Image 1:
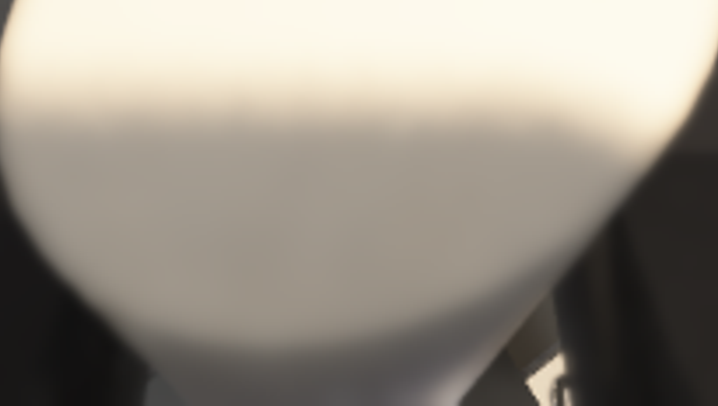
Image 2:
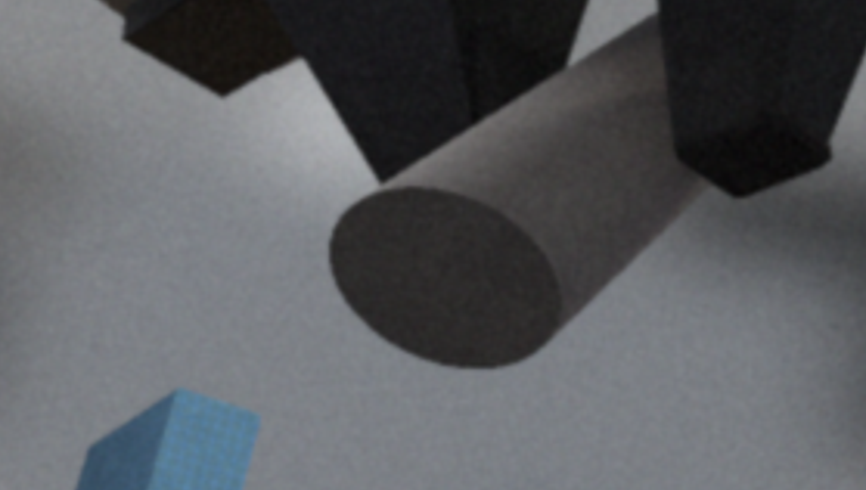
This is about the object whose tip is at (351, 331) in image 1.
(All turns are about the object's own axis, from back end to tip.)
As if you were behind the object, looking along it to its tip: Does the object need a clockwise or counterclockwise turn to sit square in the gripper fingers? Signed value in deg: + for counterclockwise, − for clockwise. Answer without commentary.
-31
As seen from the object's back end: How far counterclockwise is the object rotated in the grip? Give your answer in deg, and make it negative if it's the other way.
31
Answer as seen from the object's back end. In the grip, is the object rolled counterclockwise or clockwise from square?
counterclockwise
